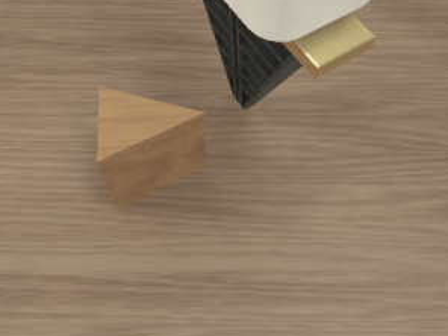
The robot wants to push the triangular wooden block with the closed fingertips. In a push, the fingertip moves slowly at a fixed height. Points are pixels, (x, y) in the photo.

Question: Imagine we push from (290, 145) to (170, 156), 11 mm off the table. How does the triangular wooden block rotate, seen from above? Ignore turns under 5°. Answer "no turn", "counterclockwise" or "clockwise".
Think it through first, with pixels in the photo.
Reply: In the photo, it goes mostly left.
The center of mass is at (140, 147). Projected to the push's height, it's at (143, 159).
The push's line passes through the center of mass.
Pushing left, through the center of mass, slides it with almost no turn.
Answer: no turn
